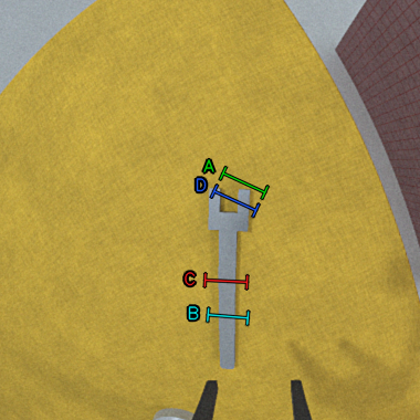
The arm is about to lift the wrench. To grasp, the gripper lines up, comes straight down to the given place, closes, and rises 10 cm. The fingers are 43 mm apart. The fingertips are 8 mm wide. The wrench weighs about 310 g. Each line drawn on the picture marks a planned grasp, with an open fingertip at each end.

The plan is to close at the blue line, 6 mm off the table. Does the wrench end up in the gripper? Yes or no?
No
